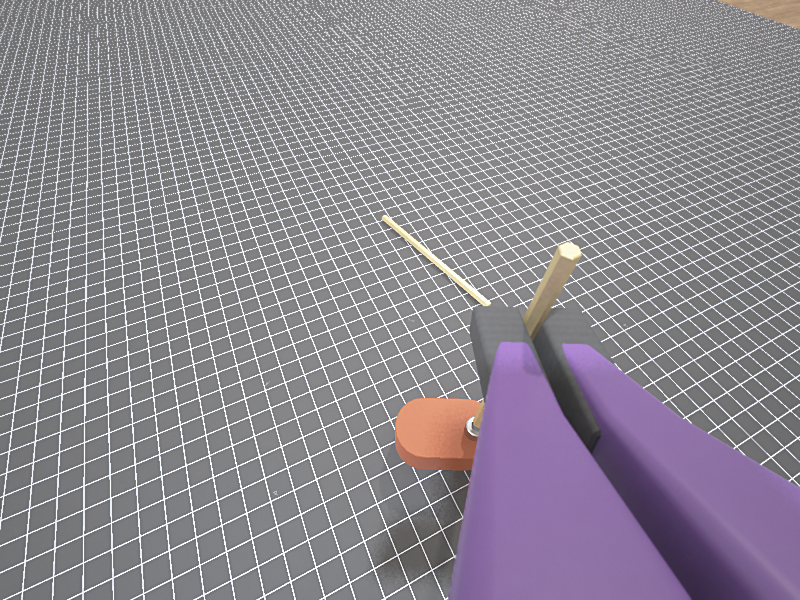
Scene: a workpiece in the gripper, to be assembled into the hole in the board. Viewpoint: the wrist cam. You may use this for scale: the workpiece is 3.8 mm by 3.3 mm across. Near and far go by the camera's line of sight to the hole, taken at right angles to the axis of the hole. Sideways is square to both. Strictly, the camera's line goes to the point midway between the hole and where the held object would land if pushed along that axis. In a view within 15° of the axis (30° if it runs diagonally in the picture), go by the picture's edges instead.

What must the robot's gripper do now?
It's lined up and straight, so slide it straight in.

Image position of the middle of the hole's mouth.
(476, 425)

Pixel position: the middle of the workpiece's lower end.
(478, 423)

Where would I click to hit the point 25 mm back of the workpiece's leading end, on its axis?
(494, 392)

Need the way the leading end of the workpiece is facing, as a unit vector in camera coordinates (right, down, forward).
[-0.02, 0.60, 0.80]

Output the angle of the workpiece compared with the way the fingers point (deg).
70.9

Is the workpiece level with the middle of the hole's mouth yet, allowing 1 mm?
No

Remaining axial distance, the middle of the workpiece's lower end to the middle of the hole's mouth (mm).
3 mm

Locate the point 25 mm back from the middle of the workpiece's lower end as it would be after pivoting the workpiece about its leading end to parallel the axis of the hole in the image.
(494, 392)

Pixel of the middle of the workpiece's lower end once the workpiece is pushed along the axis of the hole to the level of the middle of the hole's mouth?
(476, 425)
